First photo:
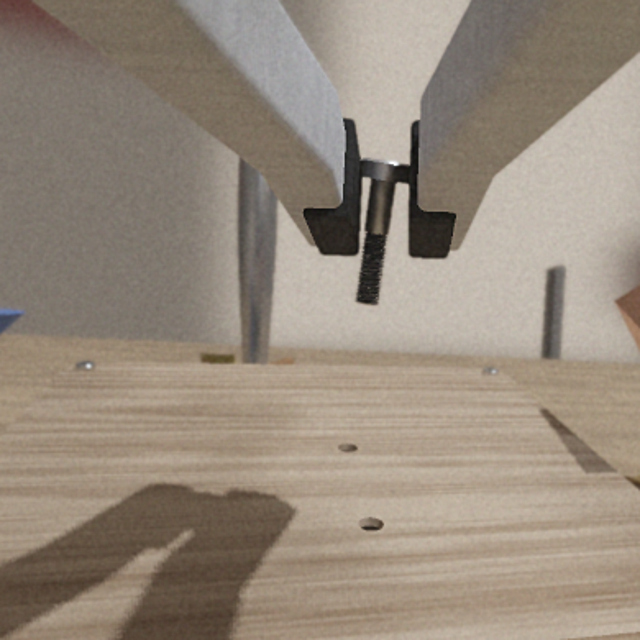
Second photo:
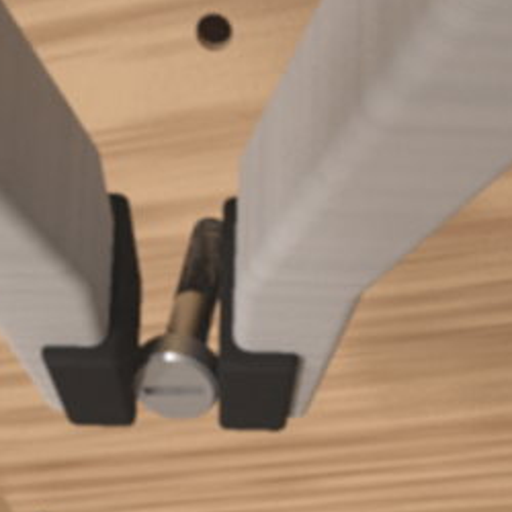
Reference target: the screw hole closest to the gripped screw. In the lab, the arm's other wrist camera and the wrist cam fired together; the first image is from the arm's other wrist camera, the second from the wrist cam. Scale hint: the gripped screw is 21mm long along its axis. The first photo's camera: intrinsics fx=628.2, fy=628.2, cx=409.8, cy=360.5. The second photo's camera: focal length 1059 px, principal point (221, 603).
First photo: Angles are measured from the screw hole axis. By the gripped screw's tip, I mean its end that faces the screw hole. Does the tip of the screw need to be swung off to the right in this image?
Yes.
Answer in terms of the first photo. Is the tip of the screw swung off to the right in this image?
No.
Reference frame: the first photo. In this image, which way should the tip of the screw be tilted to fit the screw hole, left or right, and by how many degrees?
Right, 4 degrees
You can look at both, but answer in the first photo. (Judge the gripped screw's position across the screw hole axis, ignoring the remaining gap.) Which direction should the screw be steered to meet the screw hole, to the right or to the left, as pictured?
It should be steered to the right.
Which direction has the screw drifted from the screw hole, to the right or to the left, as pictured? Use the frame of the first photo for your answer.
It has drifted to the left.
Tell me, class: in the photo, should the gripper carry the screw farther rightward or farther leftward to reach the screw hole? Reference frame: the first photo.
It should carry it farther rightward.
